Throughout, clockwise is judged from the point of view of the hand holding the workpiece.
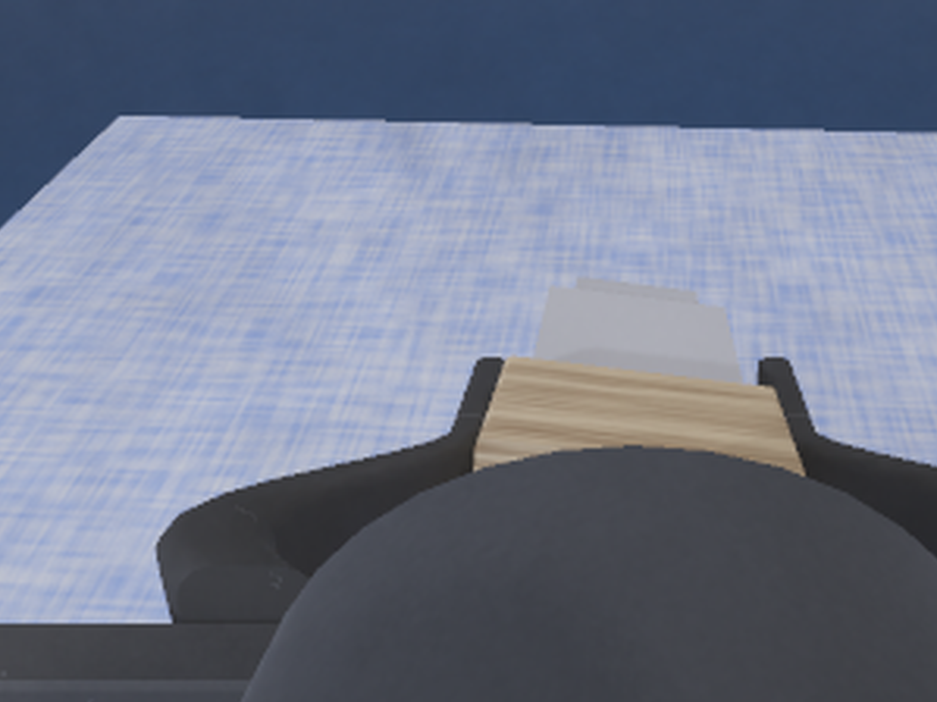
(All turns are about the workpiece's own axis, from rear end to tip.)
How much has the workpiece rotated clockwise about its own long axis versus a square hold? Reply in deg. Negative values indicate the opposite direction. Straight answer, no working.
7.8

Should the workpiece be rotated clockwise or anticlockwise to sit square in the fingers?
Anticlockwise
